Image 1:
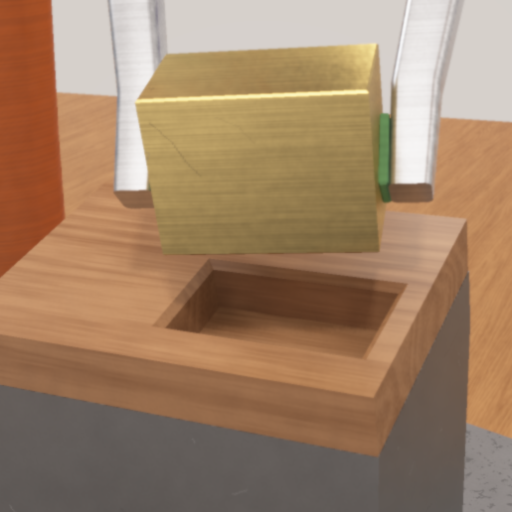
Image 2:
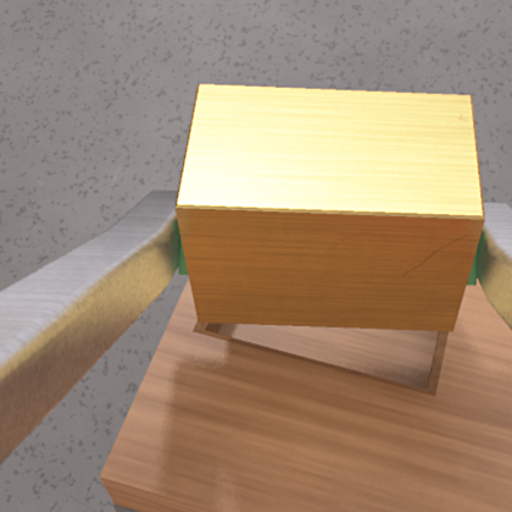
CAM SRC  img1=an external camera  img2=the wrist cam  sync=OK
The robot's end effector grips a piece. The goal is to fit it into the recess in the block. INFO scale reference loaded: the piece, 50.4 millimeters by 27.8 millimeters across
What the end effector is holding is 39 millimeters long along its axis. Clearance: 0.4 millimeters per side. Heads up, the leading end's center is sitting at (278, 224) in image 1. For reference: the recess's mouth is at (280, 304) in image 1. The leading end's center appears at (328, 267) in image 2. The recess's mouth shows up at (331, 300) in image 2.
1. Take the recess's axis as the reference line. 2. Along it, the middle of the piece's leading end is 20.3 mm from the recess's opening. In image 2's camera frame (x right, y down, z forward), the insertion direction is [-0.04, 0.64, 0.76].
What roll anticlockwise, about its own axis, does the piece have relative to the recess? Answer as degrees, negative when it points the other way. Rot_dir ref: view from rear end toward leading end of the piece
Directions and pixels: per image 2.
14
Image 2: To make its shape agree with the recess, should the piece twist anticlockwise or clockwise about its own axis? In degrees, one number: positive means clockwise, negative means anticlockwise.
14
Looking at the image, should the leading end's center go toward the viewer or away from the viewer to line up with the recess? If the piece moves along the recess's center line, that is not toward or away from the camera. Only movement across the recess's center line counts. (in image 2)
Away
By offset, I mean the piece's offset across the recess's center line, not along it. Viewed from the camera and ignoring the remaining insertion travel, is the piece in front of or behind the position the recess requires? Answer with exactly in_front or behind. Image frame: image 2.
in_front
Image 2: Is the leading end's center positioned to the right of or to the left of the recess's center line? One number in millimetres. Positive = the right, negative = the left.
-1.0
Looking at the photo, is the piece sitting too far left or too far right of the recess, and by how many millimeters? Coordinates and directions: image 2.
Too far left, 1.0 mm
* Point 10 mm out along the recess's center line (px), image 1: (276, 270)
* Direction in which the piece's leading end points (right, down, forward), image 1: [0.11, 0.85, 0.51]
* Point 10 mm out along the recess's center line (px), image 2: (332, 277)
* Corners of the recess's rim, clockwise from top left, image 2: (246, 224), (451, 275), (428, 385), (204, 326)
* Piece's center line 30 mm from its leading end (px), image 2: (331, 179)
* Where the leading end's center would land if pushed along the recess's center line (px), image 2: (326, 315)
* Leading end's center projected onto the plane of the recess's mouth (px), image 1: (287, 295)
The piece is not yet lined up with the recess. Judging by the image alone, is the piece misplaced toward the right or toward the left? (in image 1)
Toward the right
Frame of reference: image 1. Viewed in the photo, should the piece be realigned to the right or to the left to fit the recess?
Left
